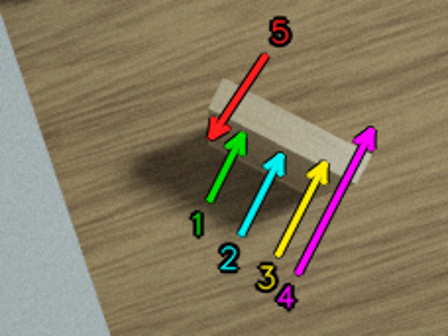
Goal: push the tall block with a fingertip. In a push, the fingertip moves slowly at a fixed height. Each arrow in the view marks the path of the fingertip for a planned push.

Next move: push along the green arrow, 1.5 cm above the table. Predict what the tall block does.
It slides, and turns clockwise by about 20° (seen from above).
